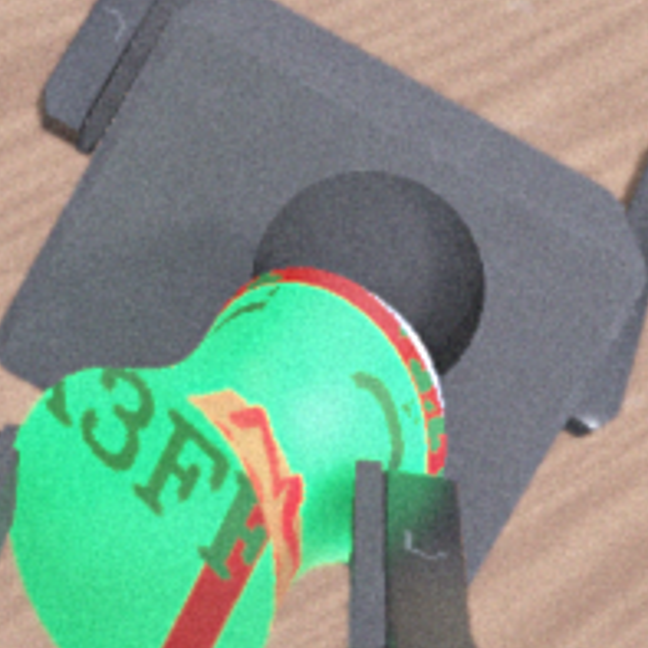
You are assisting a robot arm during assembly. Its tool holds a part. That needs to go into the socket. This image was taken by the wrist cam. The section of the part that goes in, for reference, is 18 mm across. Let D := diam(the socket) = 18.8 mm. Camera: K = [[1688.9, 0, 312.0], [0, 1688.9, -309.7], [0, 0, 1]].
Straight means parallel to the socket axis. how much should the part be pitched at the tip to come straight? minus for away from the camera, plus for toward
+2°
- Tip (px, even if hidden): x=358, y=384
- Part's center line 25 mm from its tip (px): x=161, y=520
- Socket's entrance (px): x=368, y=286
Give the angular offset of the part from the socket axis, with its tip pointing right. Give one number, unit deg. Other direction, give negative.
+29
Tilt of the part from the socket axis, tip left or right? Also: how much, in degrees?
Right, 29°
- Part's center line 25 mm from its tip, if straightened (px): x=353, y=567
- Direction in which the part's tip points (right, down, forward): [0.52, 0.01, 0.85]
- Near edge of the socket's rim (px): x=371, y=170
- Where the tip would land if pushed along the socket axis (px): x=360, y=337
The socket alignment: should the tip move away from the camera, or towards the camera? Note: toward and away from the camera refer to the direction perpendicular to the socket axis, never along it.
Towards
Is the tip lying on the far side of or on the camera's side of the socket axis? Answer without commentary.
Far side
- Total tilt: 29°
